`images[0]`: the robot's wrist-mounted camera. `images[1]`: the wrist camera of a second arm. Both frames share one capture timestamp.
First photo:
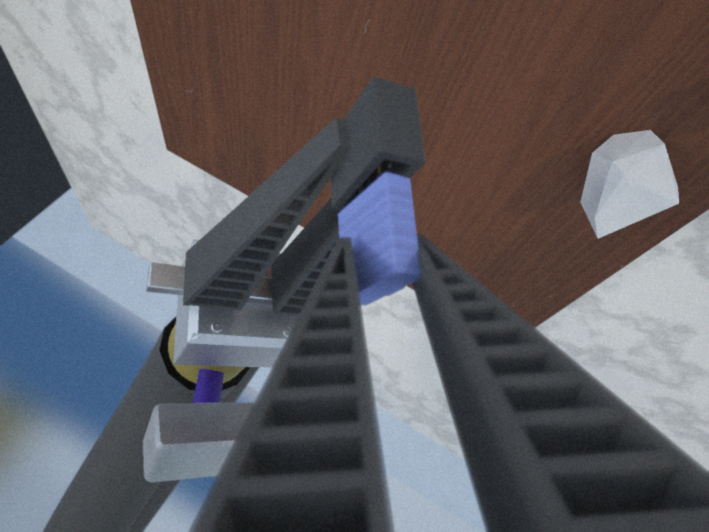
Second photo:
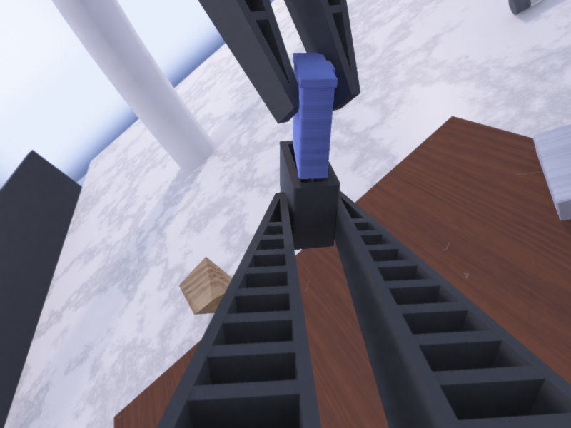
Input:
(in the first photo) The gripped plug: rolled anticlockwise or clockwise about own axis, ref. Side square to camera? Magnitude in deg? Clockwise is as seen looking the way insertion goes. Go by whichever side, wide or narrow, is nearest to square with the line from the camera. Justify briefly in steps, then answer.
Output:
Across its leading end, its midline runs from x=359, y=194 to x=383, y=200
Square to the camera, that would run from x=357, y=198 to x=386, y=195
So it's rolled about 35° clockwise
Final answer: Clockwise, 35 degrees

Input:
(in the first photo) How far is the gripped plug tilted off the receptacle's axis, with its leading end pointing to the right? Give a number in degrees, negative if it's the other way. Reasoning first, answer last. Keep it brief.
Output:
Leading end at x=371, y=197
20 mm back along its center line: x=377, y=261
If it were straight, that would be at x=377, y=261
The difference has a component of 0.0 px to the right
At about 3.61 px/mm, that's 0.0 / 3.61 = 0.0 mm
Its rear end leans asin(0.0 / 20) = 0° that way
Final answer: 0

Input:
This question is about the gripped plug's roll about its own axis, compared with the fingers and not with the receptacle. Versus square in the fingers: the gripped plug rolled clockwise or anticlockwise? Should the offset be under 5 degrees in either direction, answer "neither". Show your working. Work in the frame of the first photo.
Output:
Across its leading end, its midline runs from x=359, y=194 to x=383, y=200
Square in the fingers, that would run from x=357, y=197 to x=386, y=196
So it's rolled about 29° clockwise
Final answer: Clockwise

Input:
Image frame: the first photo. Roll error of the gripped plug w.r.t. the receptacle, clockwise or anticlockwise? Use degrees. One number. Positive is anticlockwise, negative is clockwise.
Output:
-5

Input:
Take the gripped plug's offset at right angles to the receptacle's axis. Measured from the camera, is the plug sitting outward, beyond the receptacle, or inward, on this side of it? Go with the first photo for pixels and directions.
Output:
Outward
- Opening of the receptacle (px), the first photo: x=374, y=187
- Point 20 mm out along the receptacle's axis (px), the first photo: x=380, y=250
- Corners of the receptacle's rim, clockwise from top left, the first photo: x=384, y=158, x=412, y=165, x=367, y=209, x=342, y=205
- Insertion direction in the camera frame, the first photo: [-0.06, -0.94, 0.35]
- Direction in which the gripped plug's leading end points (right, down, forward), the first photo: [-0.06, -0.94, 0.35]
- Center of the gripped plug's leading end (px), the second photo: x=308, y=157
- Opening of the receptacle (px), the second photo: x=307, y=160
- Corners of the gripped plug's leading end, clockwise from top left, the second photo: x=292, y=140, x=316, y=139, x=327, y=178, x=298, y=179
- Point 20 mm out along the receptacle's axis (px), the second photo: x=309, y=100
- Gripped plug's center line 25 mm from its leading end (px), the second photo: x=311, y=77
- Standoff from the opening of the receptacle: 2.2 mm
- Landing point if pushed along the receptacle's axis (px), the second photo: x=308, y=163
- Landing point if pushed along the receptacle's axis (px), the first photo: x=371, y=190

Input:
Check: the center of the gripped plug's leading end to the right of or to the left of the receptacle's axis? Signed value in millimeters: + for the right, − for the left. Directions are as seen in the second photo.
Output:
0.4
